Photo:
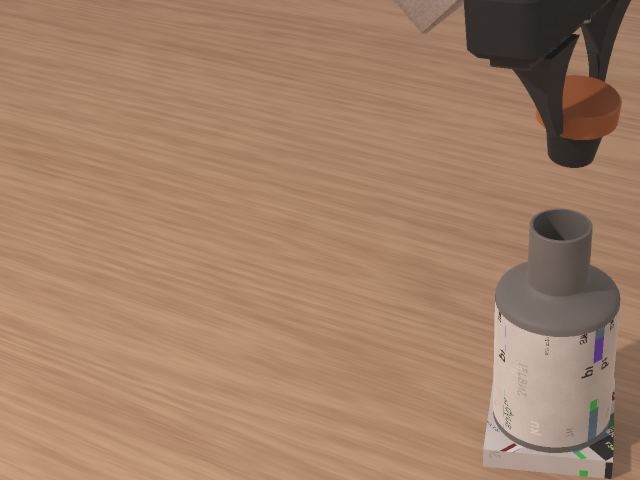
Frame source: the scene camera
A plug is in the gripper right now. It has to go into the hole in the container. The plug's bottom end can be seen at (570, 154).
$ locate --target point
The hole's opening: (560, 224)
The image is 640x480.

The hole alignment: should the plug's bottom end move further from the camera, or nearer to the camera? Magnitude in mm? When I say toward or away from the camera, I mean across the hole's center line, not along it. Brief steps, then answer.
Leading end at (570, 154), hole at (560, 224)
Gap along the axis ≈ 41.3 mm
Pushed straight in, it lands at (566, 228)
Its miss has a component of 3.3 px nearer to the camera
Scale that way ≈ 1.14 px/mm
Offset = 3.3 / 1.14 = 2.9 mm
So: Further, 2.9 mm
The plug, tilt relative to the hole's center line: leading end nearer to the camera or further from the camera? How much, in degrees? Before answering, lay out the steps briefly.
Leading end at (570, 154)
30 mm back along its center line: (579, 99)
If it were straight, that would be at (574, 97)
The difference has a component of 2.3 px nearer to the camera
At about 1.04 px/mm, that's 2.3 / 1.04 = 2.2 mm
Its upper end leans asin(2.2 / 30) = 4° that way, so its leading end points further from the camera
So: Further, 4 degrees
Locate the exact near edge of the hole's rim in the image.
(560, 240)
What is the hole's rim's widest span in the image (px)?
56 px
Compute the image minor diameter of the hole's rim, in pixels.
30 px
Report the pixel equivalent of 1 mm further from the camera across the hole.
1.1
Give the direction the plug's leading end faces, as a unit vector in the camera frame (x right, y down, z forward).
[0.00, 0.78, 0.63]
